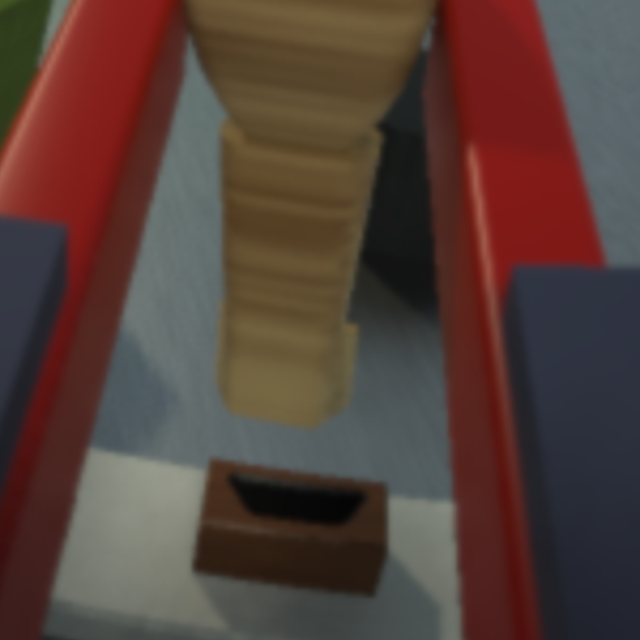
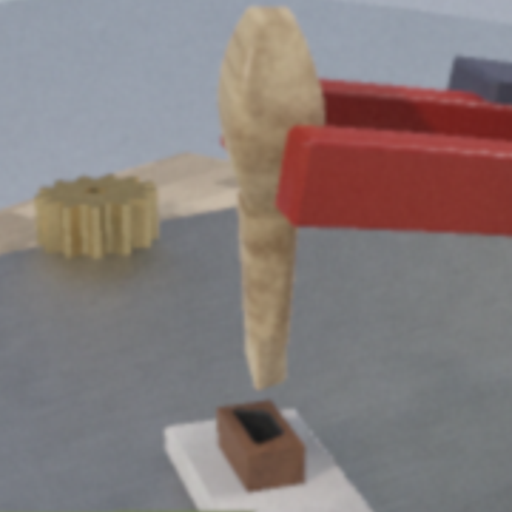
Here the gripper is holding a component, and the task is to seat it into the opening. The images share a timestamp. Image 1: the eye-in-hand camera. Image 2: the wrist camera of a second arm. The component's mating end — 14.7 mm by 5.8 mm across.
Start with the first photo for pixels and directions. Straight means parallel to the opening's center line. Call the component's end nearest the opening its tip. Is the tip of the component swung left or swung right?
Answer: It's swung right.
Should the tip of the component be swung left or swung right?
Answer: It should be swung left.
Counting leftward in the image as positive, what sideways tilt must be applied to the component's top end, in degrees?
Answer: -5°
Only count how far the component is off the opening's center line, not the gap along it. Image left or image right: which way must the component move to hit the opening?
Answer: Image right
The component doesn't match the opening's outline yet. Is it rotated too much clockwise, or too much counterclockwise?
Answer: It's rotated too much clockwise.
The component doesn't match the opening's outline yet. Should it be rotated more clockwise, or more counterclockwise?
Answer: It should be rotated more counterclockwise.
